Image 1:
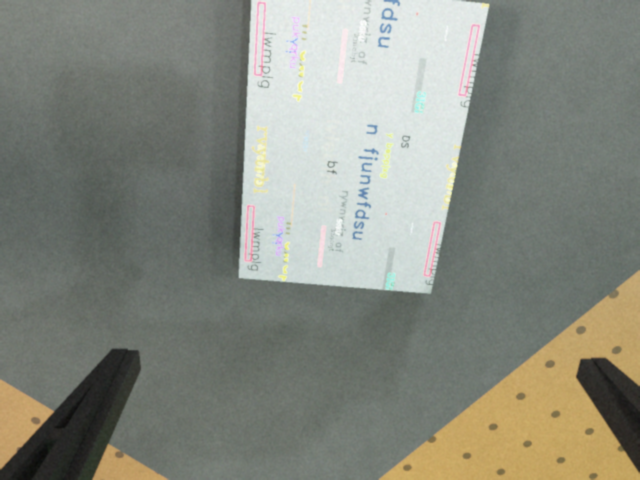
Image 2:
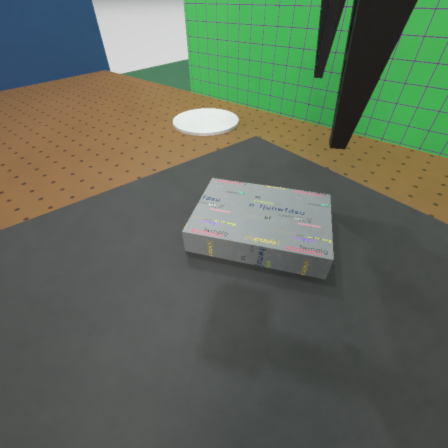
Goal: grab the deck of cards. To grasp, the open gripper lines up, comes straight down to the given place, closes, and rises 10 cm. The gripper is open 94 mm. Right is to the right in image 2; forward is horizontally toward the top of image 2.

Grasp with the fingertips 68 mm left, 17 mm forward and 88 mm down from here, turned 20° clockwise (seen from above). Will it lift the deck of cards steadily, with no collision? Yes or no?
No
